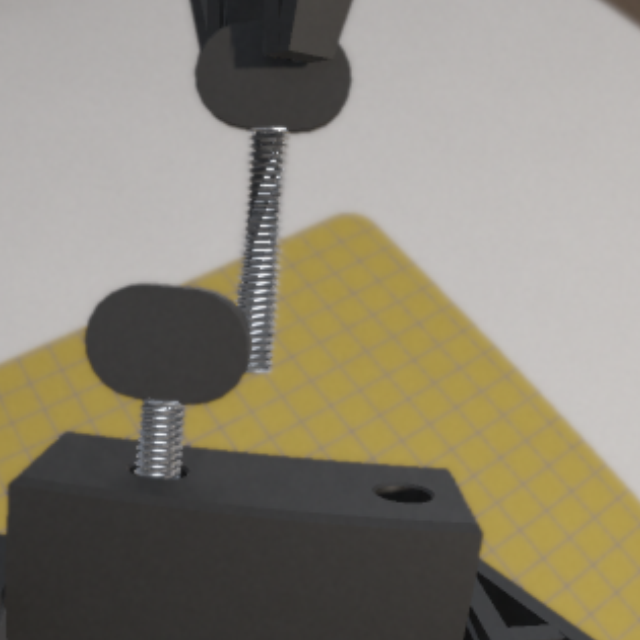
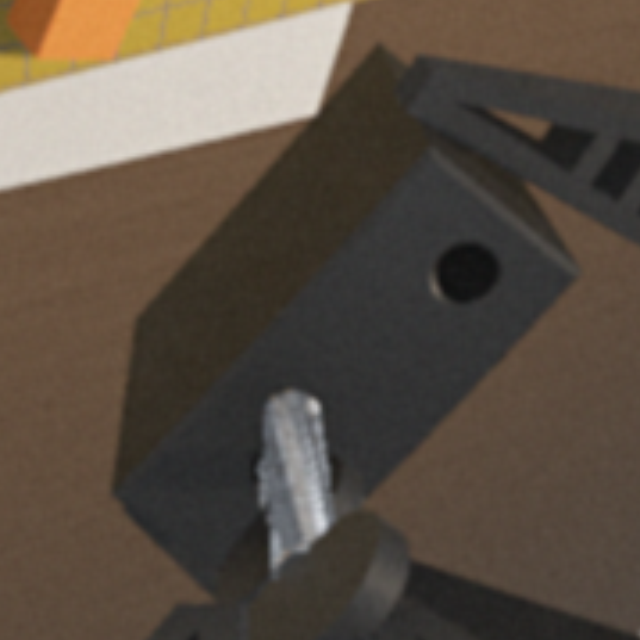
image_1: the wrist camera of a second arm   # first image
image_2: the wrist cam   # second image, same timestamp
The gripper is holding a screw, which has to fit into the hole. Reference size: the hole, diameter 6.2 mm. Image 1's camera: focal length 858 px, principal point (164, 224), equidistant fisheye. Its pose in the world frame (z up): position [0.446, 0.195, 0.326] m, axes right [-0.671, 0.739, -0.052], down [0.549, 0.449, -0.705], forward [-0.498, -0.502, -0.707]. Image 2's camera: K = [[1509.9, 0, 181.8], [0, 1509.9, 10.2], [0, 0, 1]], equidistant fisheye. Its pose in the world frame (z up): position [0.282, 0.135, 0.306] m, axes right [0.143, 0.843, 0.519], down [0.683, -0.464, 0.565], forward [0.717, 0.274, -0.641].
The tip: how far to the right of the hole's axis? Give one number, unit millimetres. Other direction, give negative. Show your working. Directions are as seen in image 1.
Tip at (250, 369), hole at (403, 492)
Gap along the axis ≈ 10.6 mm
Pushed straight in, it lands at (241, 459)
Its miss has a component of 165.1 px to the left
Scale that way ≈ 9.06 px/mm
Offset = 165.1 / 9.06 = 18.2 mm
So: -18.2
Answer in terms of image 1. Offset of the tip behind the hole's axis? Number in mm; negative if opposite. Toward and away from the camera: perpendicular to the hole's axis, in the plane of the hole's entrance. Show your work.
Image 1: tip at (250, 369), hole at (403, 492)
Image 2: tip at (291, 415), hole at (466, 275)
Let g be the gap along the axis, d the offset away from image 1's camera, and s the offset to the right in image 1
s ≈ -18.2 mm
In image 1 it looks 11.4 mm out along the axis: 0.95 g + 0.31 d + 0.03 s = 11.4
In image 2 it looks 5.3 mm out along the axis: 0.39 g - 0.85 d - 0.35 s = 5.3
Solving: g = 10.6 mm, d = 6.1 mm
So: 6.1
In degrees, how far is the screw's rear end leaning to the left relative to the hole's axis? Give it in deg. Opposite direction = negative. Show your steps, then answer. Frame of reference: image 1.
Tip at (250, 369)
30 mm back along its center line: (271, 101)
If it were straight, that would be at (271, 101)
The difference has a component of 0.0 px to the right
At about 8.98 px/mm, that's 0.0 / 8.98 = 0.0 mm
Its rear end leans asin(0.0 / 30) = 0° that way
So: 0
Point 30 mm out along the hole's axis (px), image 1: (435, 209)
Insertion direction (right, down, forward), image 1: [-0.07, 1.00, 0.03]
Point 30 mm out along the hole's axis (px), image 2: (526, 412)
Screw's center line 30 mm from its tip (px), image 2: (309, 596)
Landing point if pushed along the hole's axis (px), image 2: (286, 366)
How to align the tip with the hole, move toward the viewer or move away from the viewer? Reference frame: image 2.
Toward
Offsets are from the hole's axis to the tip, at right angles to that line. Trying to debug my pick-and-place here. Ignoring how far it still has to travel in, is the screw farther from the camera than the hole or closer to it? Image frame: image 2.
Farther
